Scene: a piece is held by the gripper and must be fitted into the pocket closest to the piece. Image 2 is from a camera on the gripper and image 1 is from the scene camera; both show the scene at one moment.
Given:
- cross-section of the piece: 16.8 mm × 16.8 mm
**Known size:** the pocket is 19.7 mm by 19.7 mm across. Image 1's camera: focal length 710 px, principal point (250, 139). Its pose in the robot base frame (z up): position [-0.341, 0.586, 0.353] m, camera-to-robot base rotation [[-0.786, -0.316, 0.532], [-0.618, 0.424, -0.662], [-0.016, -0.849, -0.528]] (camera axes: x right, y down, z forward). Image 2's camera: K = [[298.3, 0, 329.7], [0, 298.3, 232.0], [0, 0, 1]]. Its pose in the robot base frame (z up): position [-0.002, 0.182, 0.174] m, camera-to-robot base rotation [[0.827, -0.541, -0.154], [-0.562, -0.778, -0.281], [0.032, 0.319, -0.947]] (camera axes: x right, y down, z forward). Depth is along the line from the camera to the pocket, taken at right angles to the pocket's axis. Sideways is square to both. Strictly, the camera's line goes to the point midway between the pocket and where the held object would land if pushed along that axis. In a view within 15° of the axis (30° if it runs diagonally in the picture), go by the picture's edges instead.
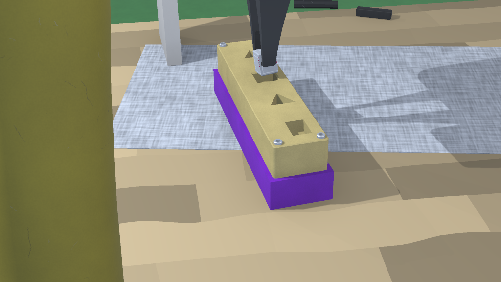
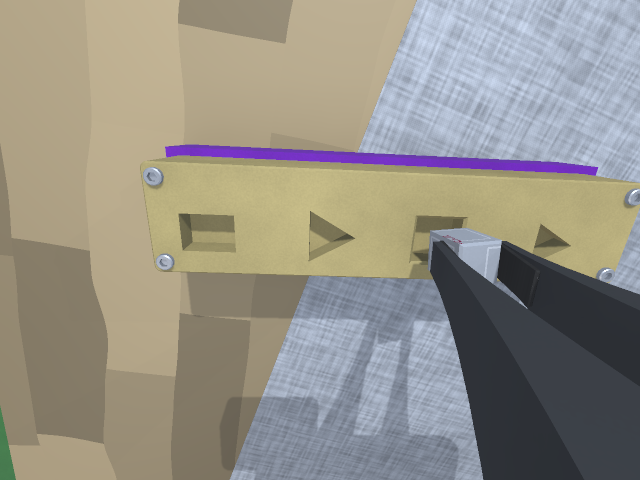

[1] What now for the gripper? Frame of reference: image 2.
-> Swing the piece's tail end 10 degrees toward the bottom of the picture and 5 degrees nearer to the camera, pivoting on its leading end. Turn it 4 degrees clockwise, as seen from its tail end. Move the piece 4 mm nearer to the camera. Then guide it straight in.
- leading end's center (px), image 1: (267, 72)
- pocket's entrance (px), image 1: (265, 76)
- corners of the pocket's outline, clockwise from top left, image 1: (252, 72), (272, 70), (279, 79), (258, 82)
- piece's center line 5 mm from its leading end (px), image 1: (266, 67)
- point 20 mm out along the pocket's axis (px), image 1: (265, 56)
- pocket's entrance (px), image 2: (437, 241)
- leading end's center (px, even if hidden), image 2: (445, 248)
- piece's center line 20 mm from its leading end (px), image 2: (478, 264)
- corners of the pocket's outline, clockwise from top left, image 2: (418, 218), (465, 219), (456, 263), (411, 261)
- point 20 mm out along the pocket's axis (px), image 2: (458, 260)
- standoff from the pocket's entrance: 2 mm
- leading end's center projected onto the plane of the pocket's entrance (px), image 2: (444, 246)
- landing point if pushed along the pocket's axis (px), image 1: (267, 74)
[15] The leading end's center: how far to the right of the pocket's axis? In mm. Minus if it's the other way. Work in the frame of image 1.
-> 1
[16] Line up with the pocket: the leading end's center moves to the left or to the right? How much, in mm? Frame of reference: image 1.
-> left, 1 mm
